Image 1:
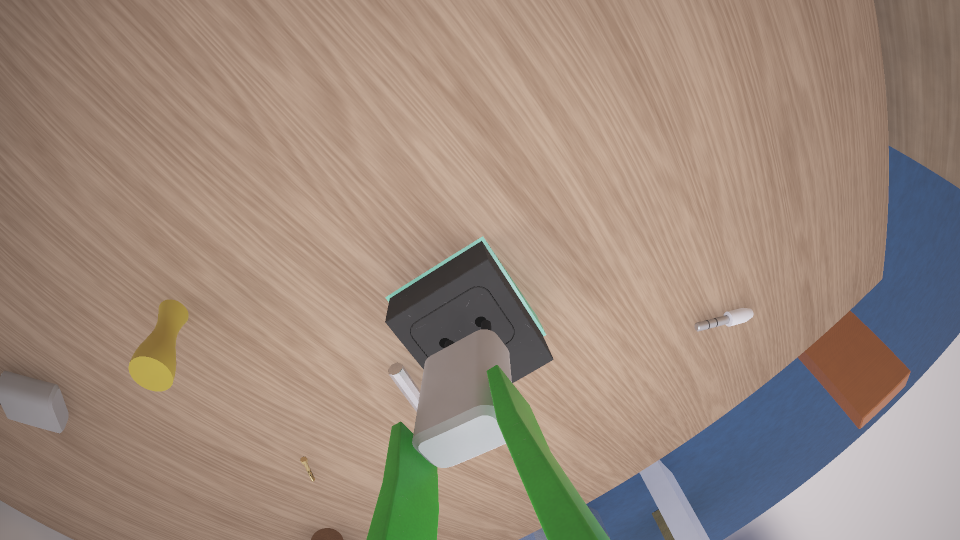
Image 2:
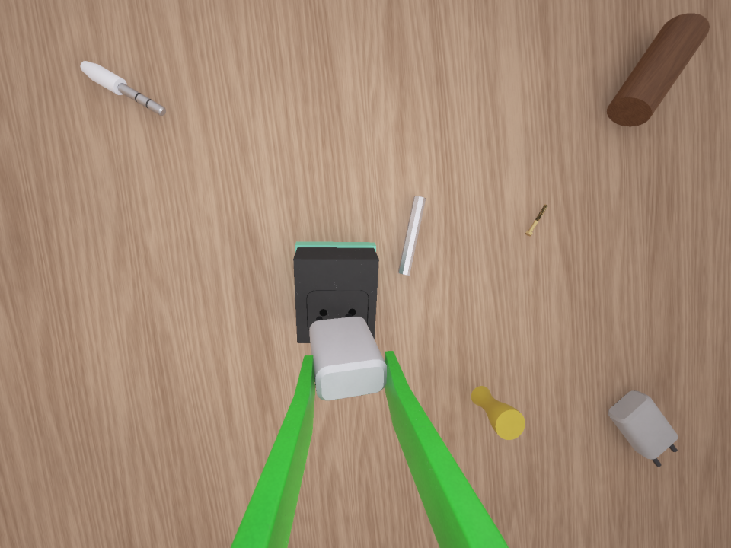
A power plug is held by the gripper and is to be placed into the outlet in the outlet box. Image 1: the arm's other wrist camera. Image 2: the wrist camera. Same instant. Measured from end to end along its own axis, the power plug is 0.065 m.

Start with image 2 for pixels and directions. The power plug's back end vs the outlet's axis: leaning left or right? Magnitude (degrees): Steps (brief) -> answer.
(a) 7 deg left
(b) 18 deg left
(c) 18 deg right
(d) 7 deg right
Tip at (333, 317)
50 mm back along its center line: (347, 363)
If it were straight, that would be at (334, 366)
The difference has a component of 12.8 px right
At about 2.0 px/mm, that's 12.8 / 2.0 = 6.4 mm
Its back end leans asin(6.4 / 50) = 7° that way, so its tip points left
=> d
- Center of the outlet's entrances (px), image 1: (462, 332)
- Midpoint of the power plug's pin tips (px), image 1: (467, 333)
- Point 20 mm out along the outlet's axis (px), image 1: (465, 355)
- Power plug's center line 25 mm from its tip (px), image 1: (466, 368)
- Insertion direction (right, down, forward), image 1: [-0.10, -0.36, 0.93]
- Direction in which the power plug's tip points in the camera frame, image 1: [-0.01, -0.44, 0.90]
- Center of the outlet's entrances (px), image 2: (337, 312)
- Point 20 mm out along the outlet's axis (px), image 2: (338, 328)
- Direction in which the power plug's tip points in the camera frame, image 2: [-0.23, -0.34, 0.91]
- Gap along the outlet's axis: 5.1 mm
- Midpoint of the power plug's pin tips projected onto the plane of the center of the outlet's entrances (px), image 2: (333, 313)
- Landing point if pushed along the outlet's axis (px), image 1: (466, 328)
